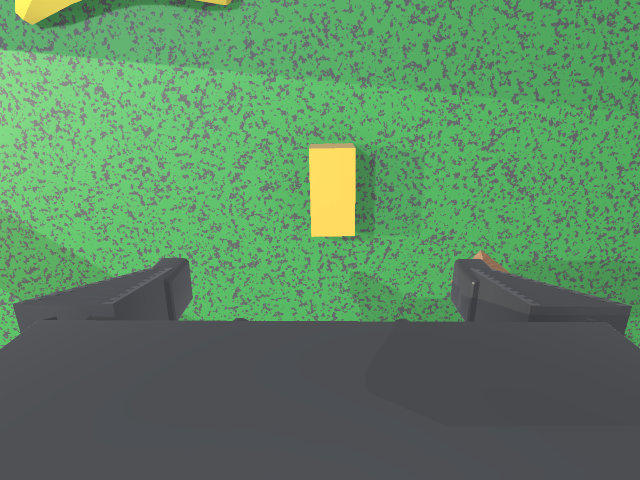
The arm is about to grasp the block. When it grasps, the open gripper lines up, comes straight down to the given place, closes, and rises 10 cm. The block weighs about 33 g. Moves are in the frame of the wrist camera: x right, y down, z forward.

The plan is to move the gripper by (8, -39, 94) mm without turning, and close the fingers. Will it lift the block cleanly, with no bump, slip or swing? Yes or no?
No

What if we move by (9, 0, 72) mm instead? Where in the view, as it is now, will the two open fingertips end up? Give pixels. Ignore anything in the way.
(252, 265) and (423, 266)

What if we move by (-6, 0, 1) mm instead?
(175, 279) and (433, 280)

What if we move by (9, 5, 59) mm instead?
(247, 277) and (430, 277)

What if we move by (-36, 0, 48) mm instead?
(145, 269) and (338, 269)
